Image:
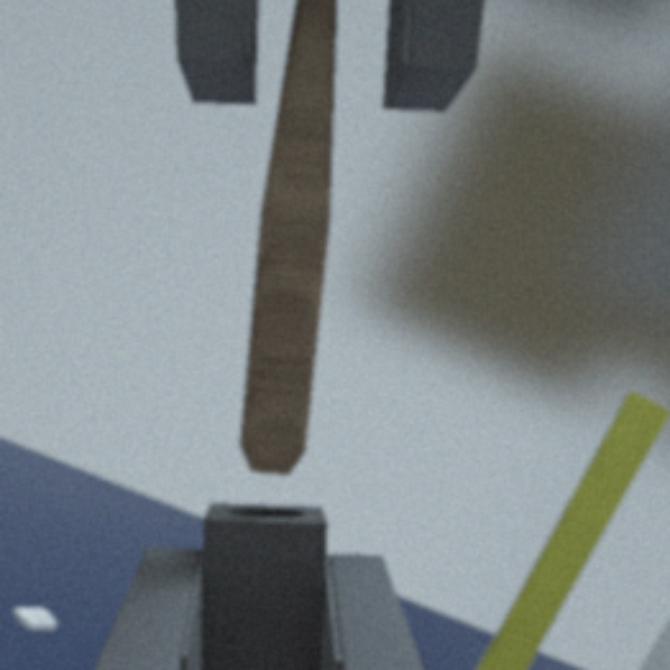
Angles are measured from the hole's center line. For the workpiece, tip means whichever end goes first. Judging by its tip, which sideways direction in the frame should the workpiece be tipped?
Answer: Right
